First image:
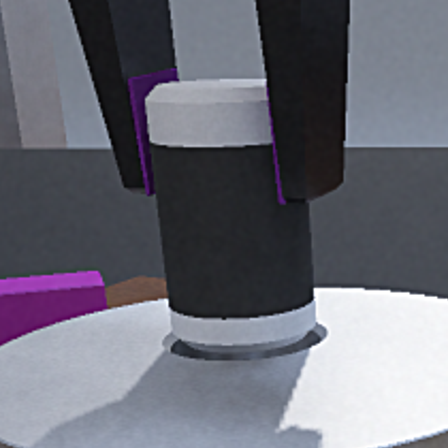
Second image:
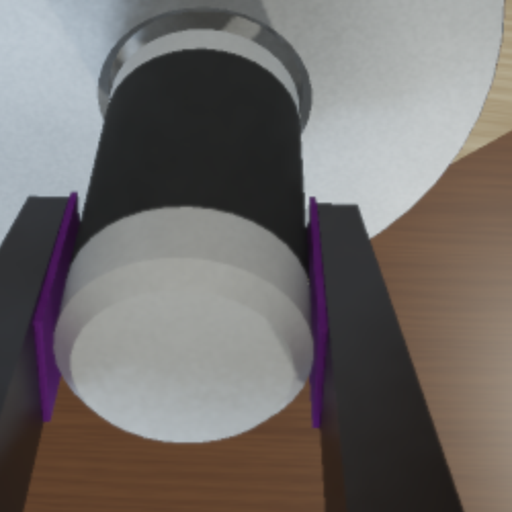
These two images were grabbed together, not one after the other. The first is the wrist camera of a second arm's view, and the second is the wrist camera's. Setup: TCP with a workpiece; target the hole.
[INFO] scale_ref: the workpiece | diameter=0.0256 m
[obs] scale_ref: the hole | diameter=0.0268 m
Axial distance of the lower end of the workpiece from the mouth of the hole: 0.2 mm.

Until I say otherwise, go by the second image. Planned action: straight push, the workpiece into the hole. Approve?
Yes. It's lined up and straight, so slide it straight in.
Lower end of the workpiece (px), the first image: (245, 335)
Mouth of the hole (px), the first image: (246, 336)
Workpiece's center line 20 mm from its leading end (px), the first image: (235, 224)
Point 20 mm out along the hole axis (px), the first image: (236, 225)
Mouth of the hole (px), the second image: (204, 99)
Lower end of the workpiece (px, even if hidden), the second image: (205, 100)
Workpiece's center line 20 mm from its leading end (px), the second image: (196, 202)
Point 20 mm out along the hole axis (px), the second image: (195, 201)
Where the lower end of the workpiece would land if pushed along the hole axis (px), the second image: (205, 99)
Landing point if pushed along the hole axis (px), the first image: (245, 336)

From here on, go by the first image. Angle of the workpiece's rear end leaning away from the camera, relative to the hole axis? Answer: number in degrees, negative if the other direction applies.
0.0

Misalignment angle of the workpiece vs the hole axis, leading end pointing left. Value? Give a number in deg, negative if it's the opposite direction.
-0.1
